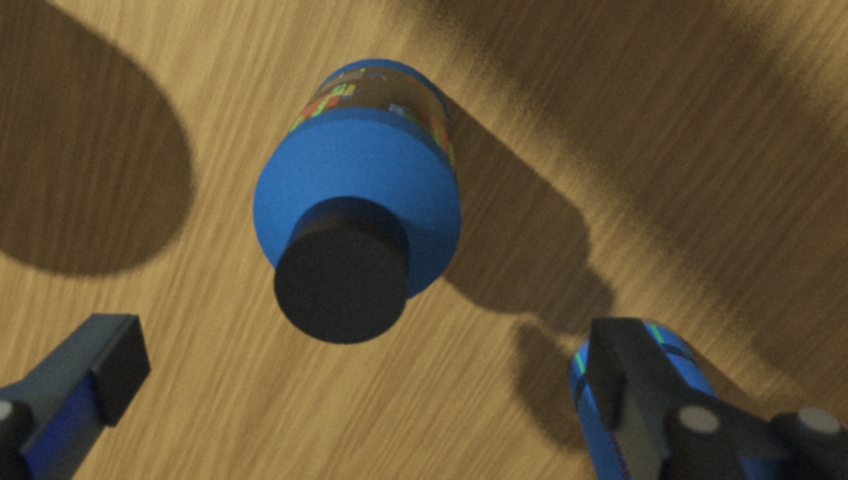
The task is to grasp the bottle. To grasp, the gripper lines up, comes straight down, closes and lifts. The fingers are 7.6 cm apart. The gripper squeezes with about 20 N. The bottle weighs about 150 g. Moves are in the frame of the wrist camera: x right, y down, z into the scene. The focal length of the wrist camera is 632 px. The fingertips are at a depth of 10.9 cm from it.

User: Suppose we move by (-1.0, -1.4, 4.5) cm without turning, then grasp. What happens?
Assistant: It's held firmly, and lifts cleanly.

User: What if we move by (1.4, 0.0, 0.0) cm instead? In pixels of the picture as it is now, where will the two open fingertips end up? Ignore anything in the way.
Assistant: (225, 342) and (668, 346)

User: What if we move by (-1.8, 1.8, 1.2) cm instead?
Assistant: (81, 426) and (477, 429)

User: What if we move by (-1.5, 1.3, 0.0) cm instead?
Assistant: (59, 420) and (500, 423)

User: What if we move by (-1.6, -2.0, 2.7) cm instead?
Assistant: (126, 228) and (479, 230)
